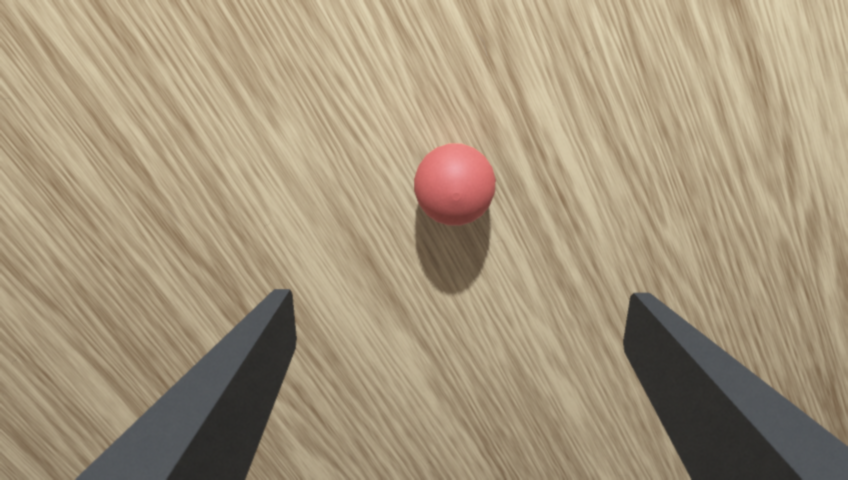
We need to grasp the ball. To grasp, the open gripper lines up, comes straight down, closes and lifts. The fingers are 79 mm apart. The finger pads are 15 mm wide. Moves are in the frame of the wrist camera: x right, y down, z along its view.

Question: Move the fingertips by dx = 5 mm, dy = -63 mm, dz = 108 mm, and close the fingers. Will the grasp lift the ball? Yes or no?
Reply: No

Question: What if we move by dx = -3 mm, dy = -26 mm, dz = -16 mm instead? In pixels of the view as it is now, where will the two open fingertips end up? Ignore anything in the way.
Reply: [261, 205] and [638, 208]

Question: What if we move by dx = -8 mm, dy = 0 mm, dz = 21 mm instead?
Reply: [282, 305] and [566, 308]

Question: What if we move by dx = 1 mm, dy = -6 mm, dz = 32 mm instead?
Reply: [322, 281] and [587, 283]

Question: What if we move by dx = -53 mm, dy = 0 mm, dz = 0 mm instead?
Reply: [73, 316] and [403, 319]

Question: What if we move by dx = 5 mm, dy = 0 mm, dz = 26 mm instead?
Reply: [332, 303] and [608, 306]

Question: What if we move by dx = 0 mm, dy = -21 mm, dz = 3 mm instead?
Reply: [297, 229] and [621, 231]

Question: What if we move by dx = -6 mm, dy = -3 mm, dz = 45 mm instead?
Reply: [310, 287] and [556, 290]

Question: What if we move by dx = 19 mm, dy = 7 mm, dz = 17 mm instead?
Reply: [378, 334] and [672, 337]
